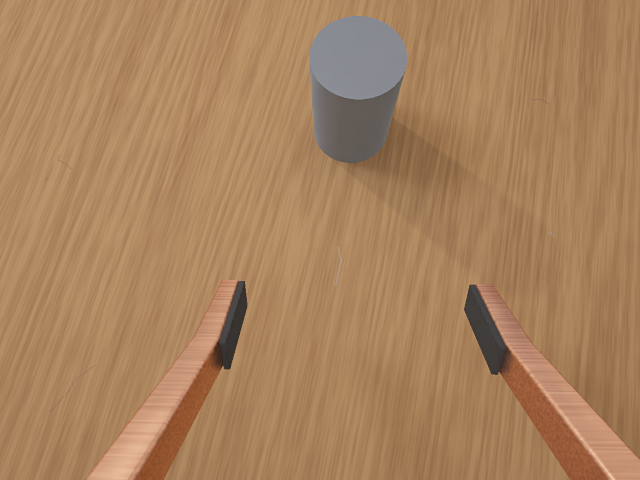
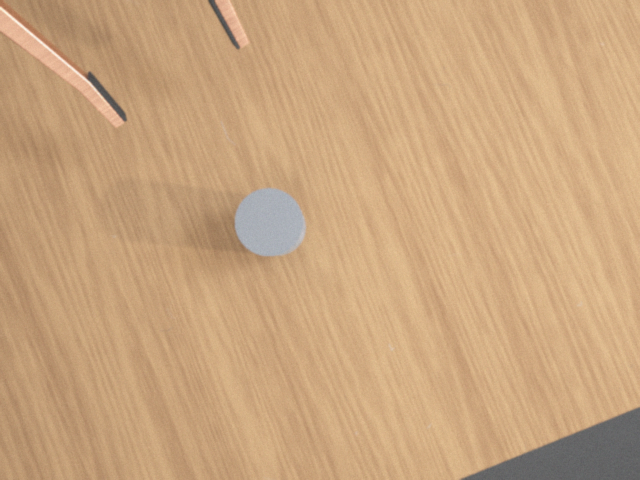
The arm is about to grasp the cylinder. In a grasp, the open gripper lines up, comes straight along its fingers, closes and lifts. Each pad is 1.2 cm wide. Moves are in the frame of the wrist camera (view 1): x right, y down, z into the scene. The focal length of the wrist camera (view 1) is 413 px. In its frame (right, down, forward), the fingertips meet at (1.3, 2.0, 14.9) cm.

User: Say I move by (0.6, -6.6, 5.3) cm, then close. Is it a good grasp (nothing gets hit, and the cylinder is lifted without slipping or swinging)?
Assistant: No.

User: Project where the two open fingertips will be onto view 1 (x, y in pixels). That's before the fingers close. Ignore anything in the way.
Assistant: (278, 144) and (440, 145)
